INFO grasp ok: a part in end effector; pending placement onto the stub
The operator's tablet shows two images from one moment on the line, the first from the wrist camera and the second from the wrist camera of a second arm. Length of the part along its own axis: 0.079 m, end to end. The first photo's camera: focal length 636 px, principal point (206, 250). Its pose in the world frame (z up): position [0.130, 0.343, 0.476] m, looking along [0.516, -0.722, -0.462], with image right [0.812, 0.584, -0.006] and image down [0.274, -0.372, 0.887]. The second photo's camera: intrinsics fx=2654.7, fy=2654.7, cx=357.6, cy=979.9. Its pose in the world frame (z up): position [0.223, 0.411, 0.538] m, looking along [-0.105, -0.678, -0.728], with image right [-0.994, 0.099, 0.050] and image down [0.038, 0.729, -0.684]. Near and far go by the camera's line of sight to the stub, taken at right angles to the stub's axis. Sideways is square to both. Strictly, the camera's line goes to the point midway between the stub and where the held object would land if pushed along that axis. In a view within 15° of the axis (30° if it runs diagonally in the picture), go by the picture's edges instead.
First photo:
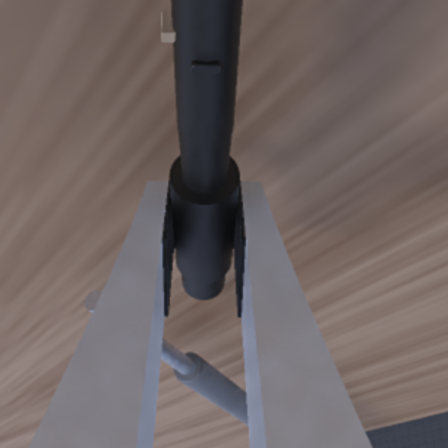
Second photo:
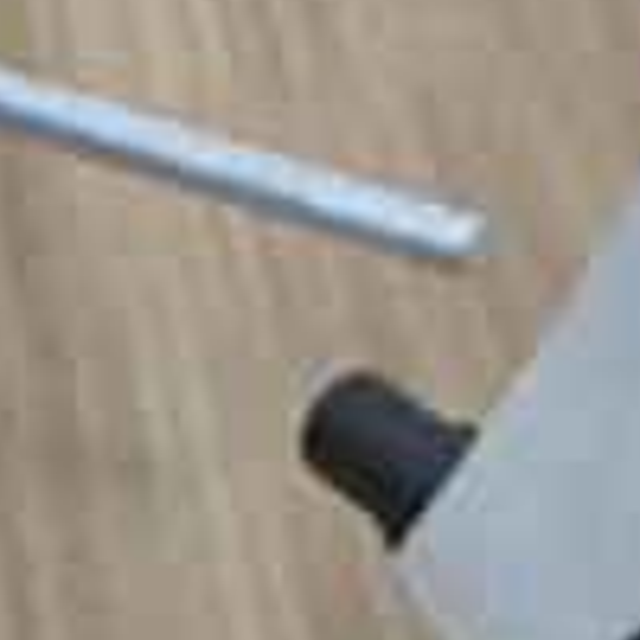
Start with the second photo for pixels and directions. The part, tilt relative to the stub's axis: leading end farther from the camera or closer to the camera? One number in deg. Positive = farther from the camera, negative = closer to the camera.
18

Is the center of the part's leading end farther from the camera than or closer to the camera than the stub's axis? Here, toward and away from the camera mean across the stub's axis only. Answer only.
closer

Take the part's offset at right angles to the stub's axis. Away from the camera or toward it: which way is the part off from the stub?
toward

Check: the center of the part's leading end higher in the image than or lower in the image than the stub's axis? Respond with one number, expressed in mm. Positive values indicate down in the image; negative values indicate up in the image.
15.7

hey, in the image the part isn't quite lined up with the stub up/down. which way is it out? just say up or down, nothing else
down

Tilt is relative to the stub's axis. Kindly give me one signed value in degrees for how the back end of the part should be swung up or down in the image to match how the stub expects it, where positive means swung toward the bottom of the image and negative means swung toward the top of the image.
-13°

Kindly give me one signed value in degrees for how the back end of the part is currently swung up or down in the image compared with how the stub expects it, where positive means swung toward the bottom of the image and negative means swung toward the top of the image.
+13°
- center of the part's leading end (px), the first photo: (203, 281)
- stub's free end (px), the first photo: (93, 300)
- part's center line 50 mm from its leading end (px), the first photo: (205, 130)
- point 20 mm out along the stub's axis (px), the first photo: (43, 264)
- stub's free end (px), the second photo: (476, 251)
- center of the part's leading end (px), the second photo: (343, 421)
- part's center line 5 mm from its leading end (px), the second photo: (386, 453)
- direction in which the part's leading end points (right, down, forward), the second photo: [-0.65, -0.59, 0.48]
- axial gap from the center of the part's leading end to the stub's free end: 1.8 mm
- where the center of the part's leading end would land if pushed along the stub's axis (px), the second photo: (322, 414)
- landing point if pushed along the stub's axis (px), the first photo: (206, 284)

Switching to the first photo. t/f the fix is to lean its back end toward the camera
false

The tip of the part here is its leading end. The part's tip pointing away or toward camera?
away
